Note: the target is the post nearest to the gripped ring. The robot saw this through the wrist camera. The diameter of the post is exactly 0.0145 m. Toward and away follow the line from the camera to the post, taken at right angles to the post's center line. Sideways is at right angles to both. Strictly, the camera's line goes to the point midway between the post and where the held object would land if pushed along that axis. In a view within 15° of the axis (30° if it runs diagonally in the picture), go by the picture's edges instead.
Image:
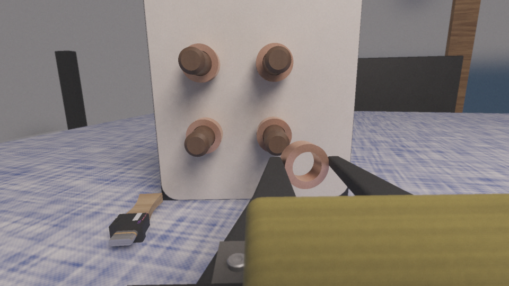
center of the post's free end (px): (277,144)
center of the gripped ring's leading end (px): (300,161)
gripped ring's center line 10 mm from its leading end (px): (307,166)
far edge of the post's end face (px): (281,152)
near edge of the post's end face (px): (273,136)
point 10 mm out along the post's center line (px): (279,149)

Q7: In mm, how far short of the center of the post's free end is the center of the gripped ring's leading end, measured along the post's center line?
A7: Unclear when looking along the axis: about 1 to 18 mm. A side view would settle it.
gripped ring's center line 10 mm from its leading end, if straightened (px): (303,167)
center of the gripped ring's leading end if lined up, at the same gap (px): (279,149)
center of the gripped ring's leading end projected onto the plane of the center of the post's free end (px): (296,155)

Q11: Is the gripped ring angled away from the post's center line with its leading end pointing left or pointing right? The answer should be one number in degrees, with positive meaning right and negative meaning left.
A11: -10

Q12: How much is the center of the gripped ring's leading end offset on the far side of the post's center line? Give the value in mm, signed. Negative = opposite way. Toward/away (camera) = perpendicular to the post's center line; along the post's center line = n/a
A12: 11

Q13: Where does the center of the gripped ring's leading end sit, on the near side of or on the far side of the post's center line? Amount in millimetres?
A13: 11 mm to the far side

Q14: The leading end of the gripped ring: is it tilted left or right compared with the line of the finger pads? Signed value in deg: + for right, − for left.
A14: -9
